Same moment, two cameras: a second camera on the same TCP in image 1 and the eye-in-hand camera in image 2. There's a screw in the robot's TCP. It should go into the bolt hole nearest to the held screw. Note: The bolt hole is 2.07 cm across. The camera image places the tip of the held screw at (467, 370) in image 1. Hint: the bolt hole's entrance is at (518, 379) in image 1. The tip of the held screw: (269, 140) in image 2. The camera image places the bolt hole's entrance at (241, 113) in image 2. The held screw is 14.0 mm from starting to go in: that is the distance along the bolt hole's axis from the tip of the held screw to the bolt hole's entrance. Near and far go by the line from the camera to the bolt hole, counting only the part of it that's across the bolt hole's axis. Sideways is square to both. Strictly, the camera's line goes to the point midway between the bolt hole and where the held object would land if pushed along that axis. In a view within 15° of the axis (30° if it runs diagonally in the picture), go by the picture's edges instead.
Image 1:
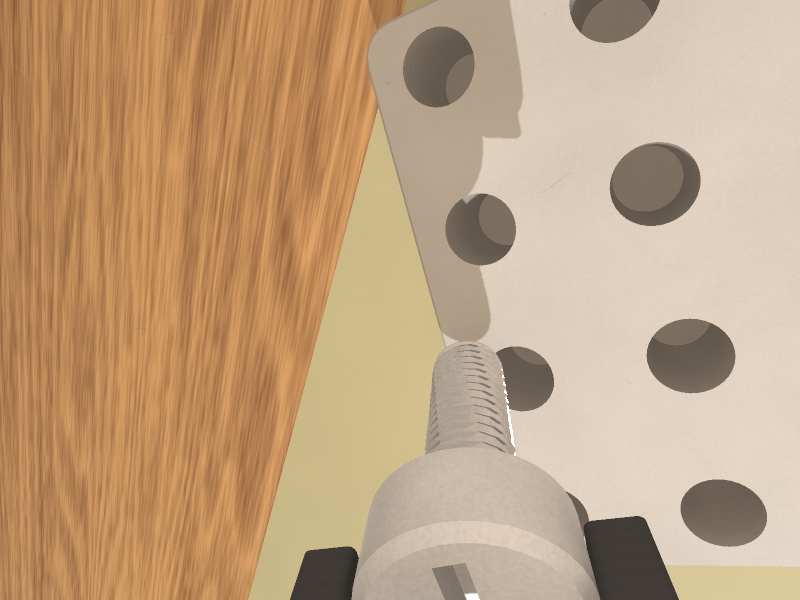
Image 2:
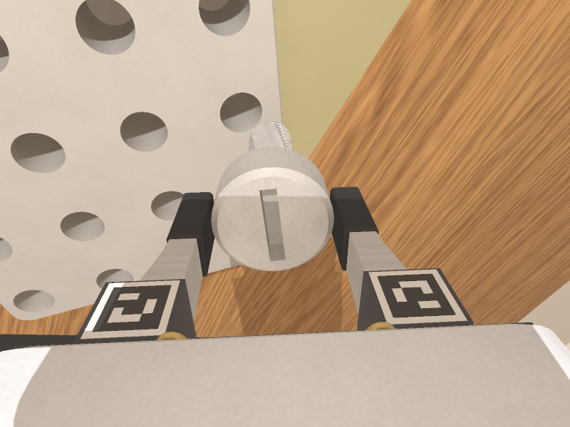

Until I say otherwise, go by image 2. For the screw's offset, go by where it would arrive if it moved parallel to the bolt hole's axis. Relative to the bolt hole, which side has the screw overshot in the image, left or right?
Right
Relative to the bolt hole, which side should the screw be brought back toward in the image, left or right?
Left
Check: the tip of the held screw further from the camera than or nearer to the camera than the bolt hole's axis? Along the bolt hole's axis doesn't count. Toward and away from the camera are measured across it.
further
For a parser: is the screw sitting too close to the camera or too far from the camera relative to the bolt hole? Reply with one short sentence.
It is too far from the camera.
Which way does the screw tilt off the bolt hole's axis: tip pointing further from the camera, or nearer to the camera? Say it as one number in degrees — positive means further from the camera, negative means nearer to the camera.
+15
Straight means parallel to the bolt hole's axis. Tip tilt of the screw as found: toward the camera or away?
As found, the tip is tilted 15° away from the camera.
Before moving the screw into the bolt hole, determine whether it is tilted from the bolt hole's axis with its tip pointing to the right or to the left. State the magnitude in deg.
right, 9°
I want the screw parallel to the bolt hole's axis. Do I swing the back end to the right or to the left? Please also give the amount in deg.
right, 9°
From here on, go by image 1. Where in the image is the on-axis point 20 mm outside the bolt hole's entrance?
(505, 407)
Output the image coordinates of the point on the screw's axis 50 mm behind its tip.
(470, 499)
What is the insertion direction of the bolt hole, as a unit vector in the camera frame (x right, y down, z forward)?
[0.37, -0.24, 0.90]
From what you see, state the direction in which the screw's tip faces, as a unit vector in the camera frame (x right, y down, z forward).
[0.10, -0.38, 0.92]
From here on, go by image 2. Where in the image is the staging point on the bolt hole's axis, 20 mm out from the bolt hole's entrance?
(250, 133)
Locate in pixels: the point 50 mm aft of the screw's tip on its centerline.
(271, 187)
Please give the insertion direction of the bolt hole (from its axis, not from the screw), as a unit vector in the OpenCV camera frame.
[-0.28, -0.64, 0.71]
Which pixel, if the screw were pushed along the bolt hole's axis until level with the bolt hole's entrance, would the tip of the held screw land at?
(262, 126)
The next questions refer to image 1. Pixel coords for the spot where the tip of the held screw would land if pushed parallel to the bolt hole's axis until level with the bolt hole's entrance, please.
(479, 354)
